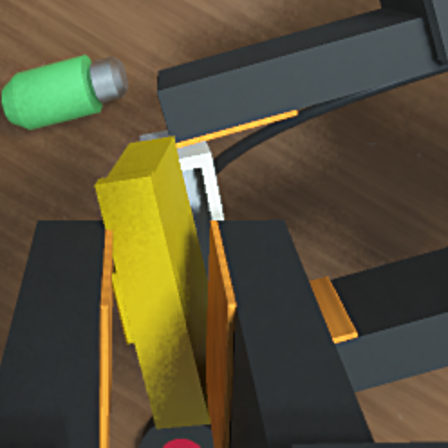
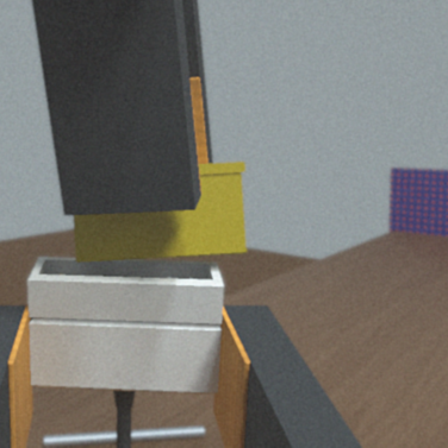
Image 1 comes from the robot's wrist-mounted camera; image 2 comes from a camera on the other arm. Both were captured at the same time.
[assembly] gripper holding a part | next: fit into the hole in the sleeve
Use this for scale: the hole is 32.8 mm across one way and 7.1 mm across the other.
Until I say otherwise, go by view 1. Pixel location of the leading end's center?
(176, 243)
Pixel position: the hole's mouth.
(199, 277)
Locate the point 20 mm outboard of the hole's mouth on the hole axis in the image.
(213, 338)
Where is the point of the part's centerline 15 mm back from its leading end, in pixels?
(157, 296)
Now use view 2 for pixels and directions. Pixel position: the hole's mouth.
(125, 269)
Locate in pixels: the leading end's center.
(160, 255)
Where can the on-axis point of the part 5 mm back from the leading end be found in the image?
(158, 230)
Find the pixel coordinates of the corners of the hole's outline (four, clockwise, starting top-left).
(45, 259), (209, 264), (213, 280), (38, 274)
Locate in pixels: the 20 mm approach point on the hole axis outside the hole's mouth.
(127, 169)
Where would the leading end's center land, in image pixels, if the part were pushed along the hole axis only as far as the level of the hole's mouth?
(159, 265)
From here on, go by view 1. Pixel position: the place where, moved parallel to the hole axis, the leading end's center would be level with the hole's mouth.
(176, 238)
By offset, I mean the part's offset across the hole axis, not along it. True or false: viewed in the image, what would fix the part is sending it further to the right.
True
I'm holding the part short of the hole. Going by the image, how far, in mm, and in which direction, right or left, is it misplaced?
2.3 mm, left
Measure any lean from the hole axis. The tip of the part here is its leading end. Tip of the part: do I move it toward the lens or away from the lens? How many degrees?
Away from the lens, 5°
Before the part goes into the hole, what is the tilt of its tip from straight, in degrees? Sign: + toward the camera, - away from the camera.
+5°
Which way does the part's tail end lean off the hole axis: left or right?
left
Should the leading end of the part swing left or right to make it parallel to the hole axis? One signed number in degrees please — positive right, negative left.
-14
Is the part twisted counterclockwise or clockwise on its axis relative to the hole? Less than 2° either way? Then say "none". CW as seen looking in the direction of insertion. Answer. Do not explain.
none
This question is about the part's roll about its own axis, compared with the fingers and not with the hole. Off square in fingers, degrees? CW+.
-14°
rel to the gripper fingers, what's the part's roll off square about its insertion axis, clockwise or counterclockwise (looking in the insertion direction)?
counterclockwise
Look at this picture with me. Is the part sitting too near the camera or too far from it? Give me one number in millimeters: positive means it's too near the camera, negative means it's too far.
+6.6 mm
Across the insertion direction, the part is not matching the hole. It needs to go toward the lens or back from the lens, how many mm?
Back from the lens, 6.6 mm.
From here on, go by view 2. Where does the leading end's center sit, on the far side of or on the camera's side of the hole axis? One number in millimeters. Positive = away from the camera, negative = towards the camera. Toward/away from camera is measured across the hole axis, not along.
2.3
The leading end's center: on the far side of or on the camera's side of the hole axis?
far side
